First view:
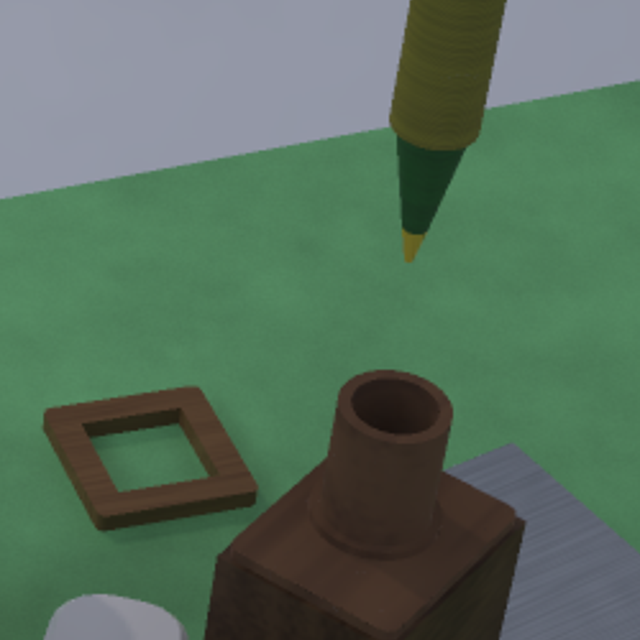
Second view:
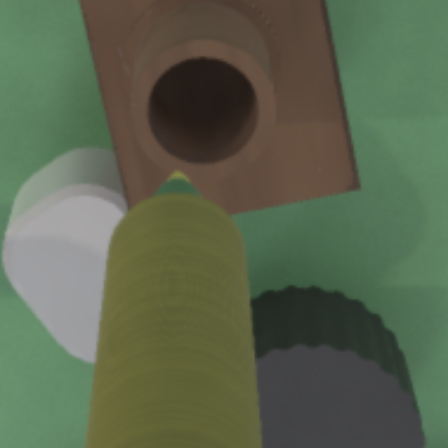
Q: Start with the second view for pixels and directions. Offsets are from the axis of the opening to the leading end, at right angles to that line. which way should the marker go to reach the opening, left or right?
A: right
